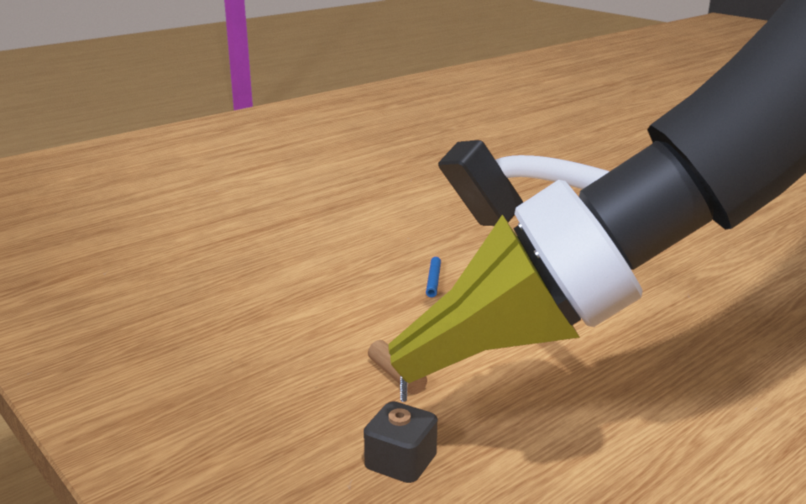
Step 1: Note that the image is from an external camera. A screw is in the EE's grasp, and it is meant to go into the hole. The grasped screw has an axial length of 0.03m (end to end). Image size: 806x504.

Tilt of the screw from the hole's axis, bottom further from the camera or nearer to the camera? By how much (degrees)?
0°
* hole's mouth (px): (399,415)
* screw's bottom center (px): (403,400)
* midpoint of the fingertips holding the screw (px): (396,364)
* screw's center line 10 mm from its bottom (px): (403,385)
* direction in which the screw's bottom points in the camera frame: [0.00, 0.90, 0.43]
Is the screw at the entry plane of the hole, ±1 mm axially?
no
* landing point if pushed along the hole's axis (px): (403,412)
